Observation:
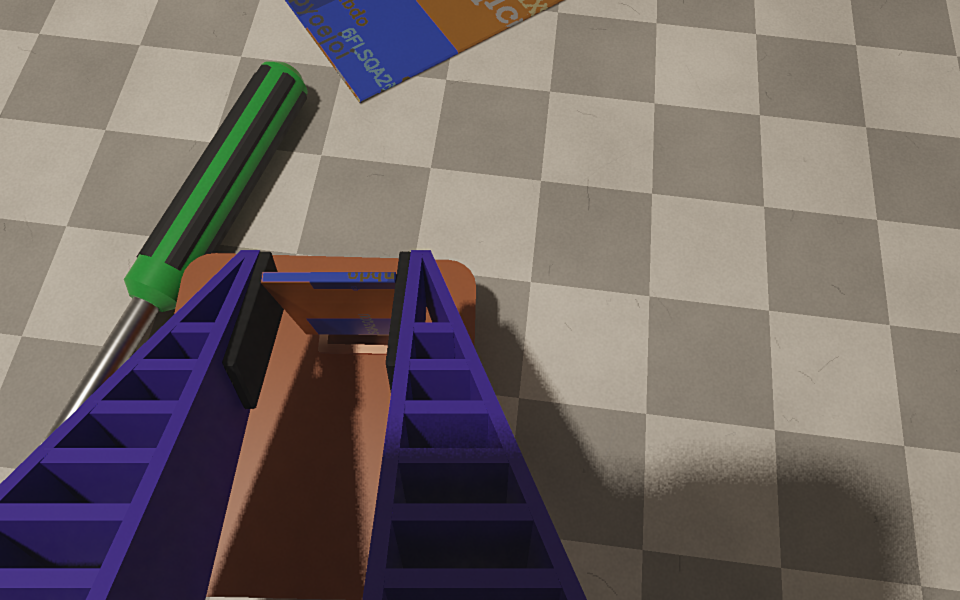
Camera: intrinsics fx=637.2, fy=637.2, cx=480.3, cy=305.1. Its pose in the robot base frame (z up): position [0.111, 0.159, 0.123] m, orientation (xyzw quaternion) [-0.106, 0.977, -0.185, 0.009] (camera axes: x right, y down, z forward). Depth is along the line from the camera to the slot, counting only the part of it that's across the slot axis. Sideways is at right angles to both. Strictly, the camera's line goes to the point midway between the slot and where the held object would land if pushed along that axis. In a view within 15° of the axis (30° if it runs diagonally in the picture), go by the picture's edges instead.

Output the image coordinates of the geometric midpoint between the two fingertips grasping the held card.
(341, 275)
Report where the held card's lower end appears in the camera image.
(360, 330)
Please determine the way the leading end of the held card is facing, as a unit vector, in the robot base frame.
[-0.02, -0.03, -1.00]
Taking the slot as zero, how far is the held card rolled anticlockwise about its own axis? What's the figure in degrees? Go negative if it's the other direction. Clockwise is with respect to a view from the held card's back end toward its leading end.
1
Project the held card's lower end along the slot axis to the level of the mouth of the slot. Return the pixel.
(363, 337)
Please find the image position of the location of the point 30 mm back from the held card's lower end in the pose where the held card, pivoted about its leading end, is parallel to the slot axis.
(334, 276)
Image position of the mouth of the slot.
(380, 340)
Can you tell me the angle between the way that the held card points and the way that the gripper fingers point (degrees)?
67°
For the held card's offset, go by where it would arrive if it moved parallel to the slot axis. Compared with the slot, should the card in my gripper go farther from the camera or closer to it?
It should go closer to the camera.
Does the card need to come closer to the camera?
Yes.
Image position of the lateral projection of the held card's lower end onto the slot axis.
(377, 333)
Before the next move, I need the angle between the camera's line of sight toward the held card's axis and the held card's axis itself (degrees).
20°
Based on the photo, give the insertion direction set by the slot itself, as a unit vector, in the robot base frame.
[0.00, 0.00, -1.00]
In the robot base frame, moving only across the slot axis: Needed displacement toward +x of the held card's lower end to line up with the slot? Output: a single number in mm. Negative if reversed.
-4.0
